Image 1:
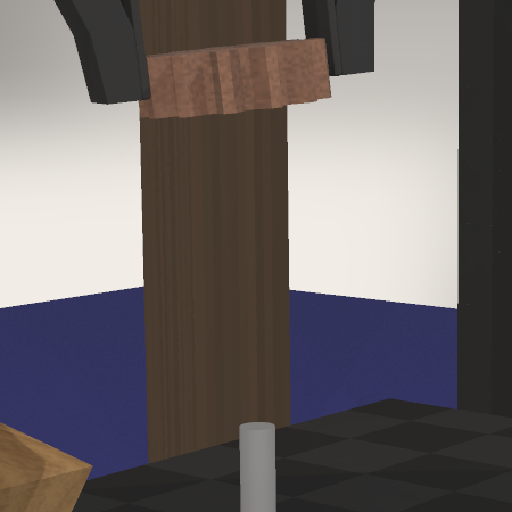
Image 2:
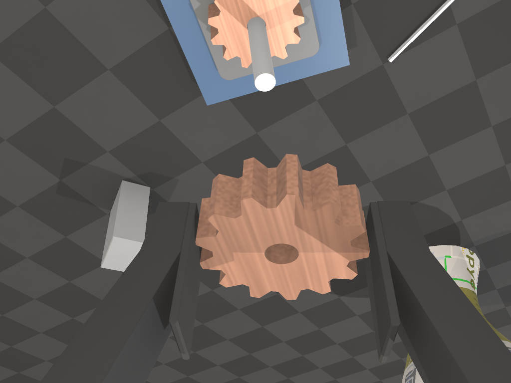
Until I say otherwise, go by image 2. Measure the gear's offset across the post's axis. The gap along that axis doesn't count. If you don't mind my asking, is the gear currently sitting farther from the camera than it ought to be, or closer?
closer
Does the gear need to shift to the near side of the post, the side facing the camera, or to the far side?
far
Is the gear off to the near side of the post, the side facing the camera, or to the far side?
near
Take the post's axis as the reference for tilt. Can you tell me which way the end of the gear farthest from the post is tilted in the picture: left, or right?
Left
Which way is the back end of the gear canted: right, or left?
It's canted left.
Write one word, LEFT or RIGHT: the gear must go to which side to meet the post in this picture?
RIGHT
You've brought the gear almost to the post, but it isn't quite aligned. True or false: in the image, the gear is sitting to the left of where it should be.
True
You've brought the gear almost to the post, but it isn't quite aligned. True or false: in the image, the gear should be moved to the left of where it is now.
False
